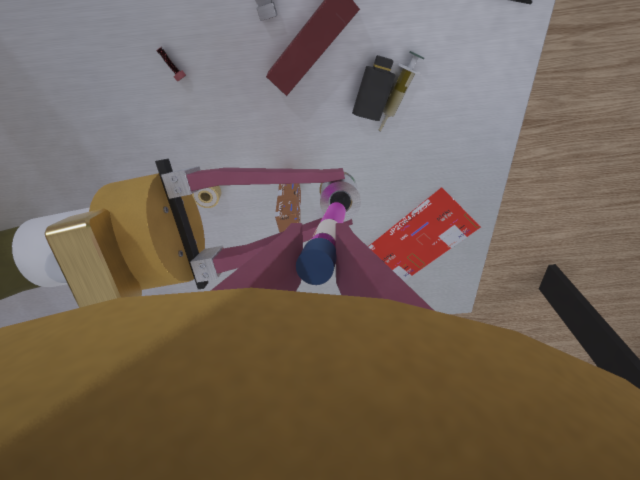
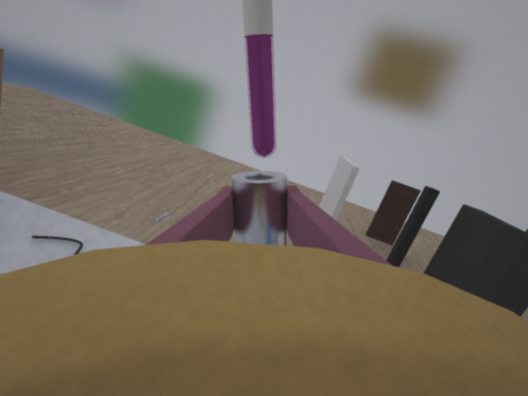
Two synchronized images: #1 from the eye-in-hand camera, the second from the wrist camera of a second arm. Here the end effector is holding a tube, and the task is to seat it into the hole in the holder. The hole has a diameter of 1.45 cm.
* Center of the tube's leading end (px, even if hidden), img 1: (337, 209)
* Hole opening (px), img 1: (340, 202)
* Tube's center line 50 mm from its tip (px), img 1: (329, 229)
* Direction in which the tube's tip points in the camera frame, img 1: [0.13, -0.29, 0.95]
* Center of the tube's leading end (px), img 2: (264, 156)
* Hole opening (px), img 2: (259, 176)
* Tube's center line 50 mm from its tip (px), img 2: (258, 40)
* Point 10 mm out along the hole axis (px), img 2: (259, 156)
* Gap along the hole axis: 1.0 cm
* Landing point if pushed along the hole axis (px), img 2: (264, 177)
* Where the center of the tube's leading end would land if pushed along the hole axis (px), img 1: (336, 206)
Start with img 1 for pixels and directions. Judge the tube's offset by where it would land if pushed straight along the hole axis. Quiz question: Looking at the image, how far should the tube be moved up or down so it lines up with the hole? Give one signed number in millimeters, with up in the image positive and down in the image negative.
+3 mm
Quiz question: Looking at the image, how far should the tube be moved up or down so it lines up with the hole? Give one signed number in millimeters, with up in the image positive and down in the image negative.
+3 mm
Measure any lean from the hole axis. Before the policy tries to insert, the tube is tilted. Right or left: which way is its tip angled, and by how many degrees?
Right, 6.0 degrees
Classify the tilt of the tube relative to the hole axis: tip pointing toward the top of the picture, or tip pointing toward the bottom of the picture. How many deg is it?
Down, 0.7°
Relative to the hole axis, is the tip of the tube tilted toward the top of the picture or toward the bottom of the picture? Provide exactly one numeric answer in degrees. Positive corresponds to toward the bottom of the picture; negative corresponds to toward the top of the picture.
0.7
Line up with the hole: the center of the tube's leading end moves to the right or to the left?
Right
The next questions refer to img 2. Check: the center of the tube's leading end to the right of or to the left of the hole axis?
Right
